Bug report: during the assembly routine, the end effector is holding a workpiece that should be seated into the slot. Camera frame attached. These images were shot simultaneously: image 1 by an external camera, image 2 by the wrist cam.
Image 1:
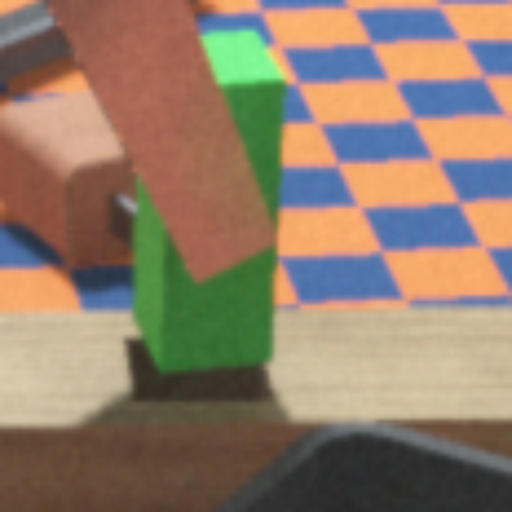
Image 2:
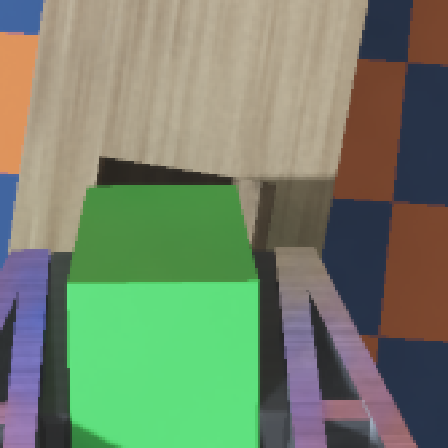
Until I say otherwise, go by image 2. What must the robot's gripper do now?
Twist the workpiece 9.6° clockwise, as seen from its rear end. Then push it straight in.
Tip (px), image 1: (202, 340)
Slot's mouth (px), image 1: (198, 368)
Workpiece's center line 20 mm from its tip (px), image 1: (207, 194)
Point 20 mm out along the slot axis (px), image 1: (203, 221)
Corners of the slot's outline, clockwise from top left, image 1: (123, 337), (260, 335), (275, 400), (133, 402)
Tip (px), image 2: (162, 257)
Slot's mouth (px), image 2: (174, 256)
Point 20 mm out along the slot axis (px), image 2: (171, 309)
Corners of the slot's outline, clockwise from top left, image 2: (99, 156), (276, 184), (247, 354), (73, 327)
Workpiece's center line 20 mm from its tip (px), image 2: (163, 311)
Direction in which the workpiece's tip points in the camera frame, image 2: [-0.01, -0.22, 0.97]
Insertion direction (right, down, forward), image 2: [0.01, -0.22, 0.97]
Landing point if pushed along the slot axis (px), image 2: (163, 250)
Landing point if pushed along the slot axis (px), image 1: (201, 363)
